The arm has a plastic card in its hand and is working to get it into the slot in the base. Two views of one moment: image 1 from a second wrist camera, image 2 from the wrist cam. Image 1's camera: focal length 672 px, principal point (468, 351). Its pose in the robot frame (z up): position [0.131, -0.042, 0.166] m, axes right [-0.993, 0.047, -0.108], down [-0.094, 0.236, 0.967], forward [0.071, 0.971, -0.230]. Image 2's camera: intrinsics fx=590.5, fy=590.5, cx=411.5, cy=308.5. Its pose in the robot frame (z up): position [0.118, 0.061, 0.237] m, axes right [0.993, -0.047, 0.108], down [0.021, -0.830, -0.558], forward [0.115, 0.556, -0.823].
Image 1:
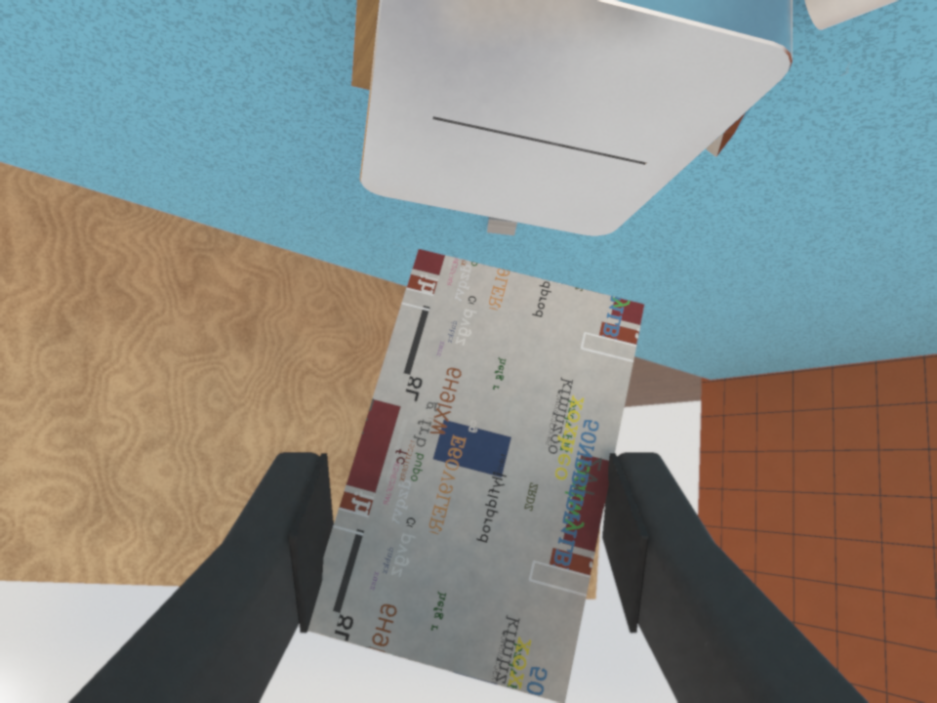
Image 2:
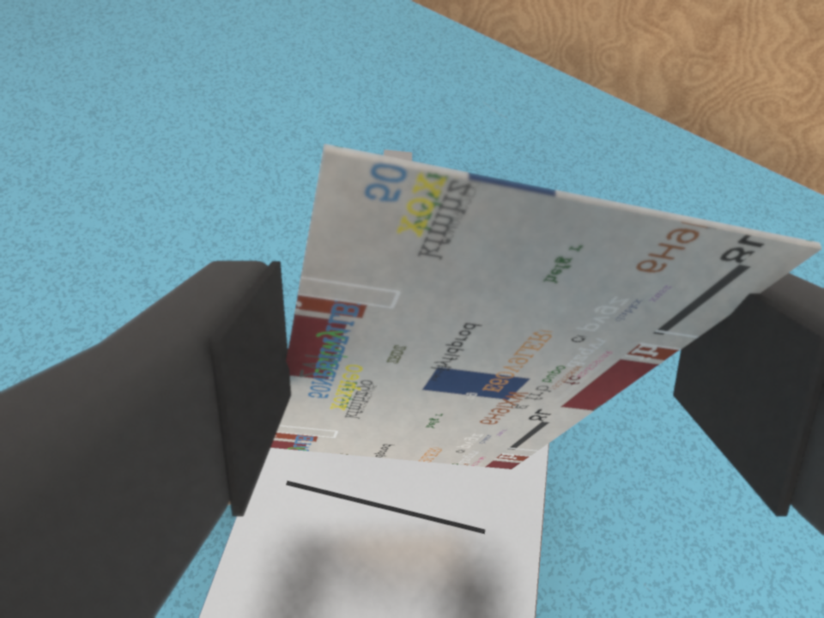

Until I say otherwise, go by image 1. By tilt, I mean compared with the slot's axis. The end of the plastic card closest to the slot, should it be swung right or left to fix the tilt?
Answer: It should be swung left.

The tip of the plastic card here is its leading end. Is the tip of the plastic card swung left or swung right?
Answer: It's swung right.

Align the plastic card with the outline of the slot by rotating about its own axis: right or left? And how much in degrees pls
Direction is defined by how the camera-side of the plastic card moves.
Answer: 12 deg right

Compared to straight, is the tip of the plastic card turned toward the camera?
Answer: No

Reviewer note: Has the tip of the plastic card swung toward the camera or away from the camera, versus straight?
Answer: The tip has swung 3° away from the camera.

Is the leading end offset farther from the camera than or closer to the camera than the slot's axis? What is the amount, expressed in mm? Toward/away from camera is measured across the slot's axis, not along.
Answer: 1 mm farther

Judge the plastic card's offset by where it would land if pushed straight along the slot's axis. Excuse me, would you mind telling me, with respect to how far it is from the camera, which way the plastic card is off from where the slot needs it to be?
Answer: Too far from the camera
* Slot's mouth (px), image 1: (542, 141)
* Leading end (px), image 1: (530, 276)
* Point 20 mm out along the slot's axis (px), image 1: (535, 217)
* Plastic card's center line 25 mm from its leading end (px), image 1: (504, 377)
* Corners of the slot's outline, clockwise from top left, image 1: (437, 117), (644, 161), (641, 164), (436, 120)
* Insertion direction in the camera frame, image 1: [0.11, -0.97, 0.23]
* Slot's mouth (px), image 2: (385, 507)
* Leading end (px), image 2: (396, 457)
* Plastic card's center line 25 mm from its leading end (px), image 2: (427, 417)
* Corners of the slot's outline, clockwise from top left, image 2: (290, 481), (481, 528), (481, 533), (289, 486)
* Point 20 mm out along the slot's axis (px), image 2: (391, 483)
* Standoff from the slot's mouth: 34 mm
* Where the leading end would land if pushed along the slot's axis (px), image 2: (385, 502)
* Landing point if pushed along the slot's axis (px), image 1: (542, 144)

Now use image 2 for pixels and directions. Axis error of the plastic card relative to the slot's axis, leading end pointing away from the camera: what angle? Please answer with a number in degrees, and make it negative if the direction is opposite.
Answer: +1
